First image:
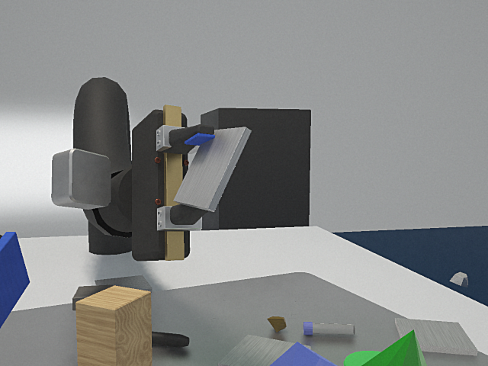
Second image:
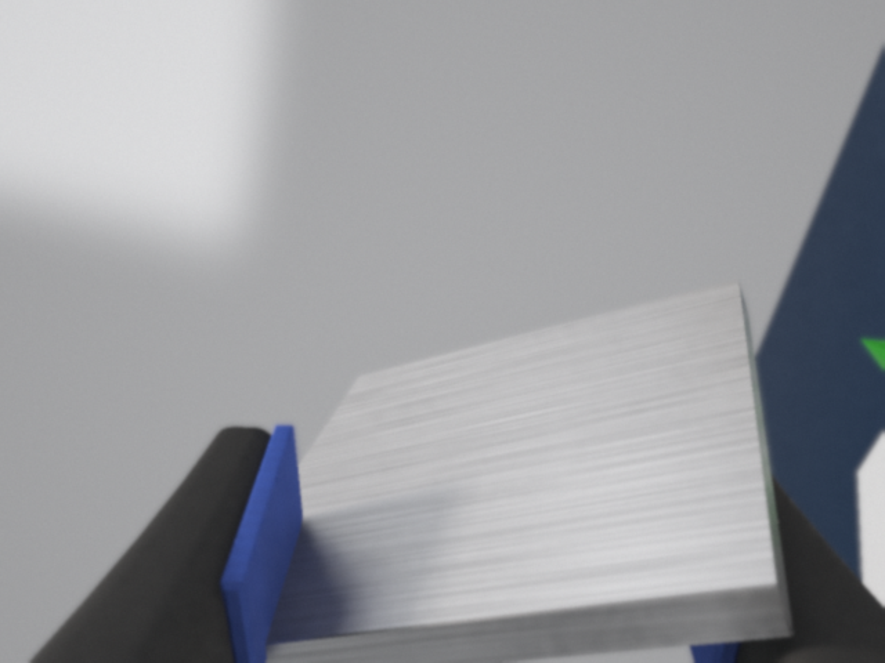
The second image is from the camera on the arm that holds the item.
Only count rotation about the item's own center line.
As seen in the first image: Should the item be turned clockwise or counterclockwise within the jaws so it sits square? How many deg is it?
counterclockwise, 23°

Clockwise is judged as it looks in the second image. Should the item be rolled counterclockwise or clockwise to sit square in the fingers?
clockwise
